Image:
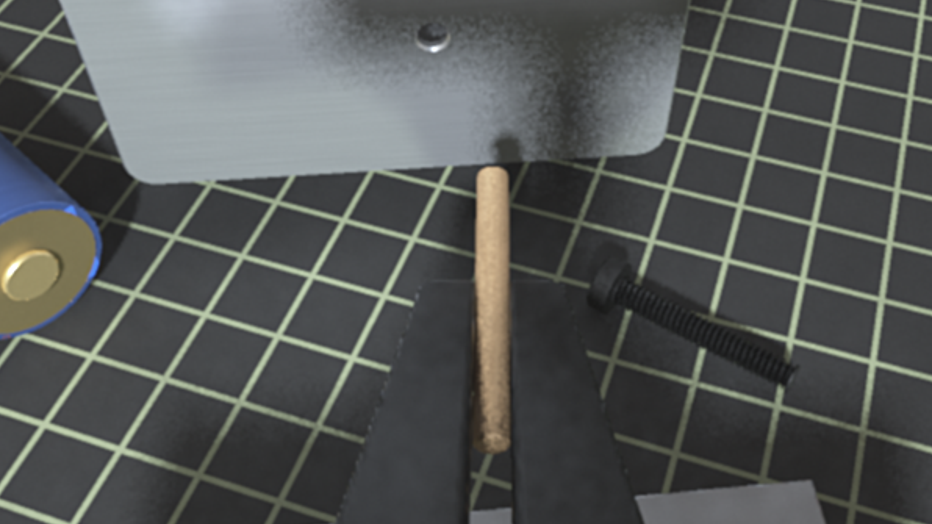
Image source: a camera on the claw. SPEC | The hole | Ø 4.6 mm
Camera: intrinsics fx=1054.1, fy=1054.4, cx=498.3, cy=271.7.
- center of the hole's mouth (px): (432, 37)
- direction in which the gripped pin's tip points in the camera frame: [0.00, -0.78, 0.63]
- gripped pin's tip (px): (492, 176)

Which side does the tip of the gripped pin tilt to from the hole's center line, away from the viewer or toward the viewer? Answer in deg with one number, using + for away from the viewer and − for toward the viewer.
+1

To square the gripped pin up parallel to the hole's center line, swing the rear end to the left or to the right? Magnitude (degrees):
right, 5°

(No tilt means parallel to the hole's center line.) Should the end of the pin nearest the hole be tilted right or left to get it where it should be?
left
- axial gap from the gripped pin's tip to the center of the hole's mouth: 29 mm
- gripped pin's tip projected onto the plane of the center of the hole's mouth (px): (475, 36)

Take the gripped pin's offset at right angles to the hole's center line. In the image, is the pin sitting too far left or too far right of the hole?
Right

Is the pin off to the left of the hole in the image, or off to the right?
It's off to the right.
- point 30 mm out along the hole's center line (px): (444, 181)

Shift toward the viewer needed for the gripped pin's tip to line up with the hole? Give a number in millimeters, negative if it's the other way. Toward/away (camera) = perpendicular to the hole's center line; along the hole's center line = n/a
+1
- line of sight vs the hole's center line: 39°
